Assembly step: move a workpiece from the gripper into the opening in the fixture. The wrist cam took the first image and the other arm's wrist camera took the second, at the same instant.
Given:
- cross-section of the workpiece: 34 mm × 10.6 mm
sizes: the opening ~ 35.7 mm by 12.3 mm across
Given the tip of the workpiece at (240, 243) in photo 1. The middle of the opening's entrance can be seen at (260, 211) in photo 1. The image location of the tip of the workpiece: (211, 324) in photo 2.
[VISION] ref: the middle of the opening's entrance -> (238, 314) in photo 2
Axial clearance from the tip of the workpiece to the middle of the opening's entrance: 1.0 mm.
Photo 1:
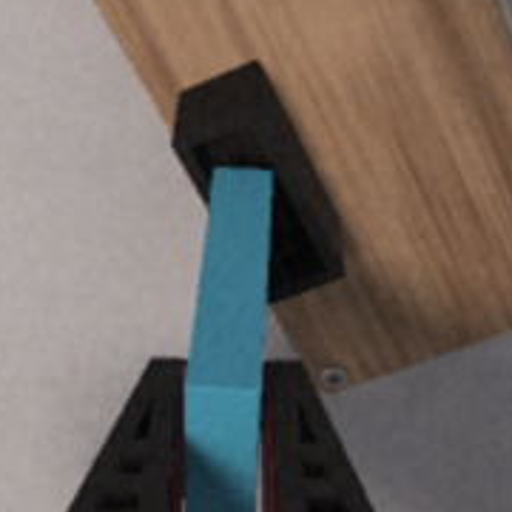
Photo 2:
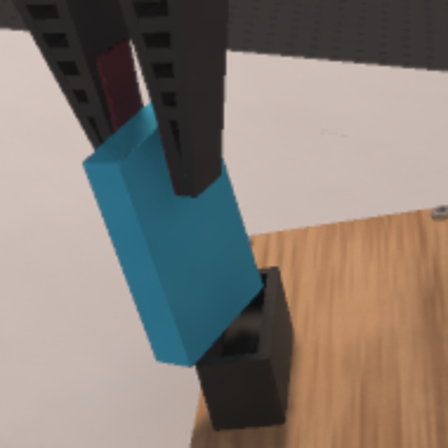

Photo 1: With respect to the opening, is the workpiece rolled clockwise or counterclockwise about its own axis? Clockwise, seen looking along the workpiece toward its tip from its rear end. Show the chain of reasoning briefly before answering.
Across its tip, its midline runs from (213, 242) to (268, 245)
Matched to the opening, that would run from (216, 252) to (266, 234)
So it's rolled about 27° clockwise
So: clockwise

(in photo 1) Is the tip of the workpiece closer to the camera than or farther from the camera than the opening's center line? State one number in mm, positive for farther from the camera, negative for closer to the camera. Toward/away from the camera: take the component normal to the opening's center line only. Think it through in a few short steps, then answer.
Photo 1: tip at (240, 243), opening at (260, 211)
Photo 2: tip at (211, 324), opening at (238, 314)
Let g be the gap along the axis, d the offset away from photo 1's camera, and s the offset to the right in photo 1
s ≈ -3.7 mm
In photo 1 it looks 6.3 mm out along the axis: 0.53 g + 0.85 d + 0.01 s = 6.3
In photo 2 it looks -0.8 mm out along the axis: 0.84 g - 0.42 d - 0.34 s = -0.8
Solving: g = 1.0 mm, d = 6.8 mm
So: 6.8

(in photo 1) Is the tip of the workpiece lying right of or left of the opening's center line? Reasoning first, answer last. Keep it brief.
Tip at (240, 243), opening at (260, 211)
Gap along the axis ≈ 1.0 mm
Pushed straight in, it lands at (241, 240)
Its miss has a component of 19.2 px left
Scale that way ≈ 5.25 px/mm
Offset = 19.2 / 5.25 = 3.7 mm
So: left

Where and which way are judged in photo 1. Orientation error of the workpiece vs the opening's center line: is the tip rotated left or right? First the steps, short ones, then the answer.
Tip at (240, 243)
50 mm back along its center line: (224, 437)
If it were straight, that would be at (234, 428)
The difference has a component of 10.5 px left
At about 6.59 px/mm, that's 10.5 / 6.59 = 1.6 mm
Its rear end leans asin(1.6 / 50) = 2° that way, so its tip points right
So: right

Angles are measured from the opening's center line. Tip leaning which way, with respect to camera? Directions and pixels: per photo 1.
Toward the camera.

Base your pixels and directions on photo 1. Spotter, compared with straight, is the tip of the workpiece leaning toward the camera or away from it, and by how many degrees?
Toward the camera, 2°
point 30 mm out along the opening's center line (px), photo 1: (260, 307)
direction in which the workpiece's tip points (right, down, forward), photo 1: [0.04, -0.51, 0.86]
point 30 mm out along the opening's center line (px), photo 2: (211, 212)
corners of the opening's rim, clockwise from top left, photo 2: (221, 279), (267, 273), (257, 352), (206, 358)
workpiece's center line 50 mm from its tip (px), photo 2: (152, 152)
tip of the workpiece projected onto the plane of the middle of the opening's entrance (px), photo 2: (211, 327)

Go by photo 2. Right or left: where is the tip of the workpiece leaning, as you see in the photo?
right

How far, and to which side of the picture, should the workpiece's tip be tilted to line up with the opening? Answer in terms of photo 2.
3° to the left
